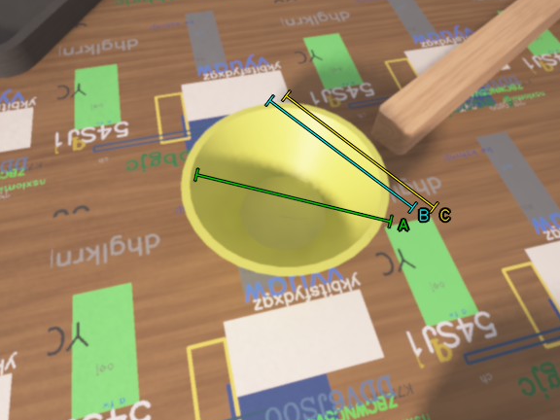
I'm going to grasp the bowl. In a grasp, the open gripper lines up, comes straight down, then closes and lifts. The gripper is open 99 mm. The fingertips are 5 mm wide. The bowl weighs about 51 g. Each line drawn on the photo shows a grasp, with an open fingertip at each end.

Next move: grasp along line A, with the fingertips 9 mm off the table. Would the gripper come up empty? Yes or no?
No
